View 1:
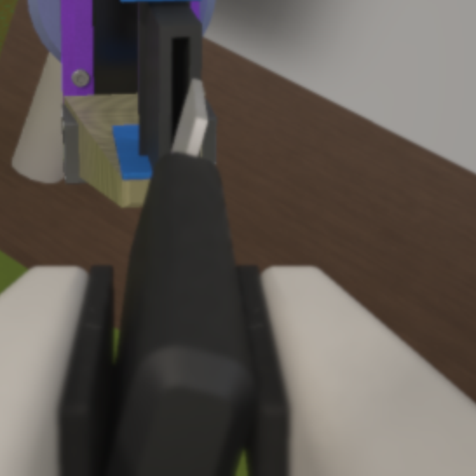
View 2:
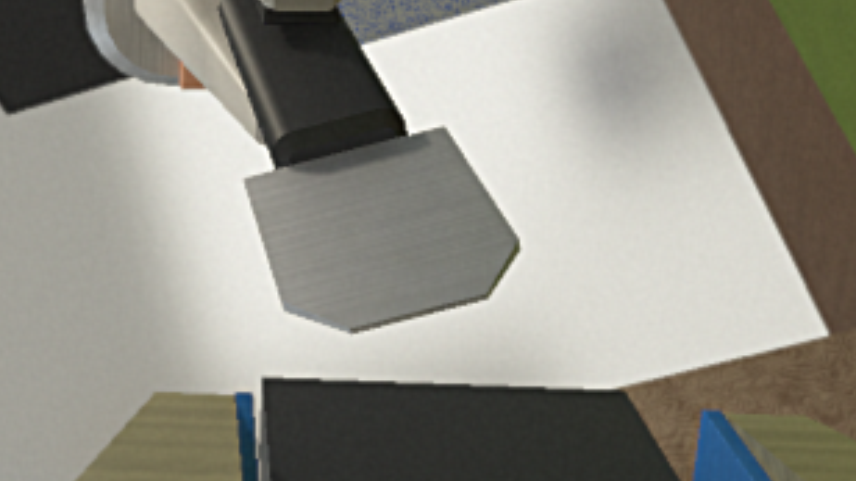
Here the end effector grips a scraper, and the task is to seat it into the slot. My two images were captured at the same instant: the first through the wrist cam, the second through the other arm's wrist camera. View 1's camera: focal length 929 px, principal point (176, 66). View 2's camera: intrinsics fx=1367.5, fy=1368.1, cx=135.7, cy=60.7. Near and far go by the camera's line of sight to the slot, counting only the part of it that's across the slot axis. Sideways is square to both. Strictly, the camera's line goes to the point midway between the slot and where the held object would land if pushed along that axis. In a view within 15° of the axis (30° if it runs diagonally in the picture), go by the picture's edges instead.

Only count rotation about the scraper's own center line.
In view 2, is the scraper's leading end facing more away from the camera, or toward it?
Toward
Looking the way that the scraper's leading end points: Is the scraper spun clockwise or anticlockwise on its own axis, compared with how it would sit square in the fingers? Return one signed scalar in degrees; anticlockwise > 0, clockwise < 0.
-15
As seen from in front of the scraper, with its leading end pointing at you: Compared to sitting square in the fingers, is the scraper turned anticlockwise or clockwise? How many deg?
15° anticlockwise
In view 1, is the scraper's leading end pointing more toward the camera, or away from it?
Away
